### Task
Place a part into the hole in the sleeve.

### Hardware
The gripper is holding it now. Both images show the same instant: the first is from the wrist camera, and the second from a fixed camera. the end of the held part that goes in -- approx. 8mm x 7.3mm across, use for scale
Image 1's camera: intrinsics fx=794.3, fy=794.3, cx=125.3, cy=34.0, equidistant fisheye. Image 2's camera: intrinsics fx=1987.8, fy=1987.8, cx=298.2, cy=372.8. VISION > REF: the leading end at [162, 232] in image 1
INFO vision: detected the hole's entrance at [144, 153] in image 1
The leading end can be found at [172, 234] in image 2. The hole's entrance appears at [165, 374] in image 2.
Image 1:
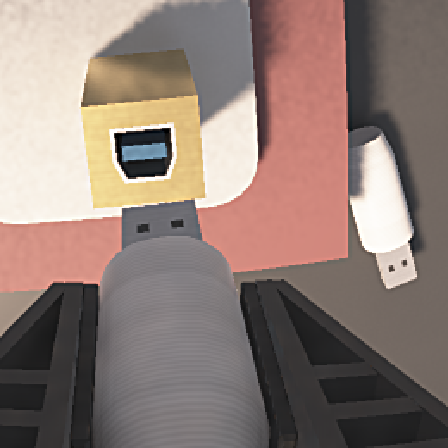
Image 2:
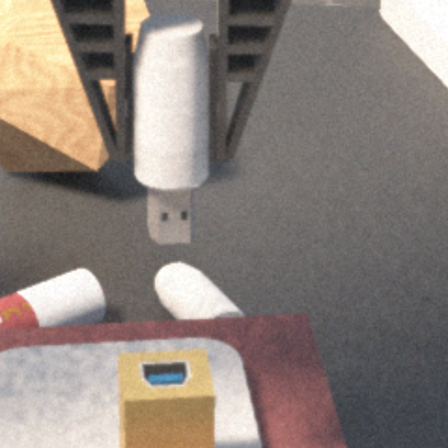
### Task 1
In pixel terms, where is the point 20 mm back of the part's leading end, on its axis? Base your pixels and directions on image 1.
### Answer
[171, 333]
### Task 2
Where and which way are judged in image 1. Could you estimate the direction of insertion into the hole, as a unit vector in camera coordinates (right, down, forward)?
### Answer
[0.00, -0.22, 0.98]
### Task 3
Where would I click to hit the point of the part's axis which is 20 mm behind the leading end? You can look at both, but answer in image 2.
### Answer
[171, 134]
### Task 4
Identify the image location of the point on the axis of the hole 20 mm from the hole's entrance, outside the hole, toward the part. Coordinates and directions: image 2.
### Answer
[164, 282]
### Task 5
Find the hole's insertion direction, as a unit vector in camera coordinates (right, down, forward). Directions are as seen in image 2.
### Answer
[-0.03, 0.84, 0.55]
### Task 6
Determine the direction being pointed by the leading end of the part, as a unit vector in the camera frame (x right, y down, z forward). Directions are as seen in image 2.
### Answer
[-0.03, 0.83, 0.55]
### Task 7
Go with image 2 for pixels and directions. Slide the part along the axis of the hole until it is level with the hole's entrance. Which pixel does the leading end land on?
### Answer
[172, 368]
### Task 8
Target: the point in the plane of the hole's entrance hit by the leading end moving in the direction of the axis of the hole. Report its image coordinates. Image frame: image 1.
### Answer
[153, 141]
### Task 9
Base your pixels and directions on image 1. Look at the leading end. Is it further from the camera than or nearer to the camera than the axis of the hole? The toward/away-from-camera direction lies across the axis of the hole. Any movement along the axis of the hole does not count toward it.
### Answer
nearer
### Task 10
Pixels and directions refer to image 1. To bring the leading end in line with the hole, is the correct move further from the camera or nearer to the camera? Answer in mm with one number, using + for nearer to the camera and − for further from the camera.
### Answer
-1.8
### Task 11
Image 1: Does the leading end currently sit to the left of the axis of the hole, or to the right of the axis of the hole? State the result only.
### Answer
right
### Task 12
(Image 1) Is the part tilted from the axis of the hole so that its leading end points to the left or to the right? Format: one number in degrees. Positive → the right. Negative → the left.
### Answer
0
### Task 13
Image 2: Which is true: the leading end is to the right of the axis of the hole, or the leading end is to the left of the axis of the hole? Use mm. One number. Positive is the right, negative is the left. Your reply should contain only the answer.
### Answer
1.3
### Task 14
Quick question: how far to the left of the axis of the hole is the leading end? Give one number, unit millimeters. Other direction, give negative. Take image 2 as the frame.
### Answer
-1.3
